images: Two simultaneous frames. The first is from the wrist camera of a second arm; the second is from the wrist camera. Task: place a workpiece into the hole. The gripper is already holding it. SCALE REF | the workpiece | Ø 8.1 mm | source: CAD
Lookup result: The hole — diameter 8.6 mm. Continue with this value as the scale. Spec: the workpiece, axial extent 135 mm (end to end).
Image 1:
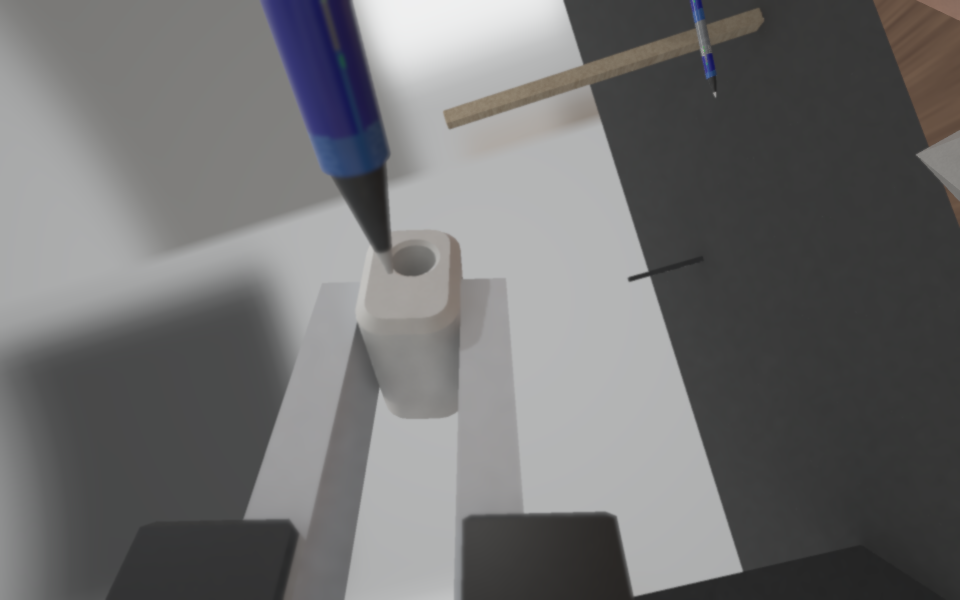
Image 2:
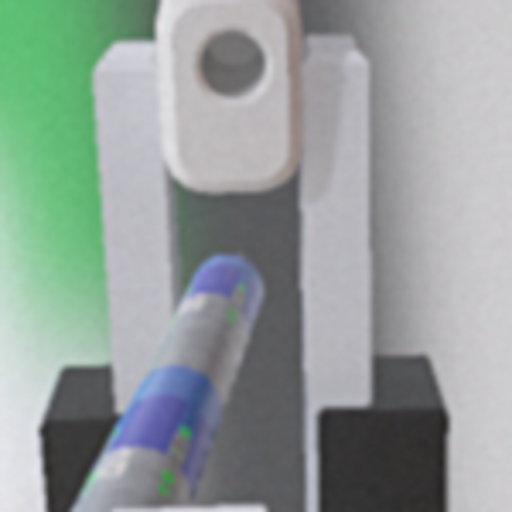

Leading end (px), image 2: (241, 258)
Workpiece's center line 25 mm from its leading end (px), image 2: (220, 306)
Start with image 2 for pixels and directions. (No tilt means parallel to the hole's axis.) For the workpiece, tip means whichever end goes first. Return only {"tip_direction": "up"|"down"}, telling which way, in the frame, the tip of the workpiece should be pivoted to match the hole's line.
{"tip_direction": "up"}
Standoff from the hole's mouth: 16.5 mm
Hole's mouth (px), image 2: (233, 66)
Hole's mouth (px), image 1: (413, 257)
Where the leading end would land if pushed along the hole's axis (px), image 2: (241, 218)
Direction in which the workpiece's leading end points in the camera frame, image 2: [0.09, -0.39, 0.92]
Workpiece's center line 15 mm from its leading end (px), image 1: (360, 174)
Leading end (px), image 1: (390, 272)
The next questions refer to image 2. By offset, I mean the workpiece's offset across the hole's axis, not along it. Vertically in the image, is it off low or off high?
Low
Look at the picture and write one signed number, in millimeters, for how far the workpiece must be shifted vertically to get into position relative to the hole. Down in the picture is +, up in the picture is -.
-19.9 mm
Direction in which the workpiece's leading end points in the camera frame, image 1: [0.11, 0.73, 0.68]
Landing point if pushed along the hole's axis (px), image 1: (406, 342)
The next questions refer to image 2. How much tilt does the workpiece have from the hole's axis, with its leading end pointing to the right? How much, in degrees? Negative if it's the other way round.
5.1
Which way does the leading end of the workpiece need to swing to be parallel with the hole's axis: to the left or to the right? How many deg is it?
5.1° left
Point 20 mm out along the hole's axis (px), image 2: (231, 104)
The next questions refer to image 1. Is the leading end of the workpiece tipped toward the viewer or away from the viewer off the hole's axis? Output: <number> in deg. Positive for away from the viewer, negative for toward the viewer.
-7.1
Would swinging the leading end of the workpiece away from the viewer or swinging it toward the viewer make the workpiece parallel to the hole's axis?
Away
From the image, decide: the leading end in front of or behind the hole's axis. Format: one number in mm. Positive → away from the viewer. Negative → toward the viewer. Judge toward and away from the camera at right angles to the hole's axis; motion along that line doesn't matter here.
-19.6
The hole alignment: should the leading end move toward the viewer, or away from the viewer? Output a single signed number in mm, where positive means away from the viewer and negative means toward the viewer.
19.6
